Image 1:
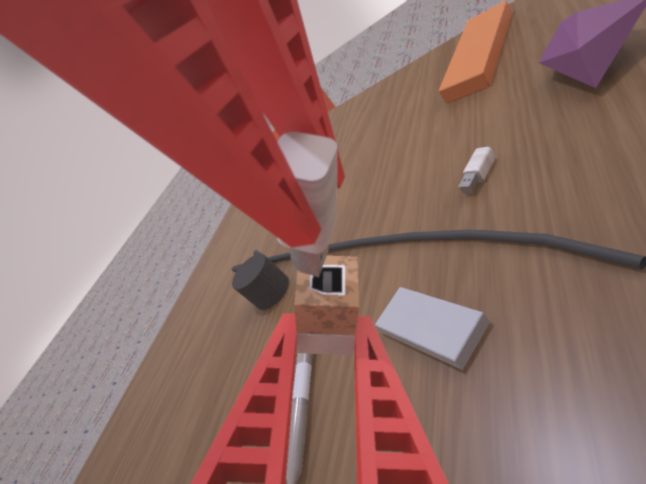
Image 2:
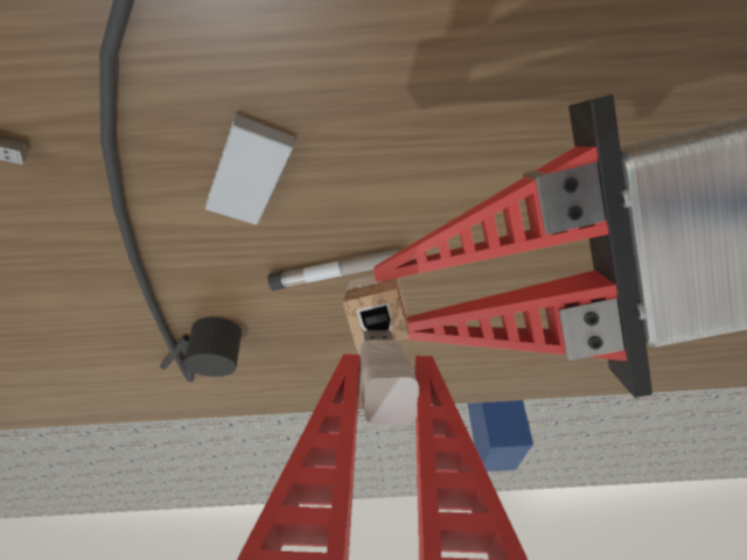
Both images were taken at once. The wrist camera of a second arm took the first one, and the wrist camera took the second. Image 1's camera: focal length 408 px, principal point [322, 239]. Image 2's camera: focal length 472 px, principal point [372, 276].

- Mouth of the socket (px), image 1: [327, 279]
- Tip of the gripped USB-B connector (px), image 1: [309, 261]
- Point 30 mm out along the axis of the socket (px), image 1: [330, 186]
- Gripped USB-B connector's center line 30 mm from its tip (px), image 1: [303, 171]
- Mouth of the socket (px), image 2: [376, 320]
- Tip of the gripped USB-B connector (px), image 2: [376, 342]
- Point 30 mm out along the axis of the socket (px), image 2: [372, 363]
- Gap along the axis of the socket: 5.9 mm
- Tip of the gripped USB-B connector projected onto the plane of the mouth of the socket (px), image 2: [377, 334]
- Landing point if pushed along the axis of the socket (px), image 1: [310, 276]
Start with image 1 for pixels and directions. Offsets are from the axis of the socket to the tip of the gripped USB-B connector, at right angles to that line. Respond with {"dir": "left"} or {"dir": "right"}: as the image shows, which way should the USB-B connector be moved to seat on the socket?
{"dir": "right"}
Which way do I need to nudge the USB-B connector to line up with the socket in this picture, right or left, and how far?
Right, 4.5 mm
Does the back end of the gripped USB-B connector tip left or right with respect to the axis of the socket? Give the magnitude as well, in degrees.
Left, 1°
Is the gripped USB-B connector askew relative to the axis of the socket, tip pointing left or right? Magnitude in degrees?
Right, 1°
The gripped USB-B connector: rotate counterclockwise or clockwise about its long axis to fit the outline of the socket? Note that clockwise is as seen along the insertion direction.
Counterclockwise
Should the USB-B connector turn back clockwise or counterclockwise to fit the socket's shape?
counterclockwise
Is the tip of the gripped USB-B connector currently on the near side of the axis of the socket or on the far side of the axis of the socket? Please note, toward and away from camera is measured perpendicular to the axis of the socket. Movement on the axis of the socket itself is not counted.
Far side
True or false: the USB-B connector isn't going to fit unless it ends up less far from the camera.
True
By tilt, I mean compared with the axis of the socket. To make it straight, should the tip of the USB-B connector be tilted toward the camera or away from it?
The tip should be tilted 7° toward the camera.
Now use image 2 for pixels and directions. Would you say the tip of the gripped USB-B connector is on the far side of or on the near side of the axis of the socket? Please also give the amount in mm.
Far side, 4.6 mm
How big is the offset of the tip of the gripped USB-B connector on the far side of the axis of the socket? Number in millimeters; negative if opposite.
4.6
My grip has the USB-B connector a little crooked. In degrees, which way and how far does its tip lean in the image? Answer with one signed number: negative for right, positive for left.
7°
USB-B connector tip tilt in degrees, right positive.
-7
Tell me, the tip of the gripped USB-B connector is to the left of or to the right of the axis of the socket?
Right
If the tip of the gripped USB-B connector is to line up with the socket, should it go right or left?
Left
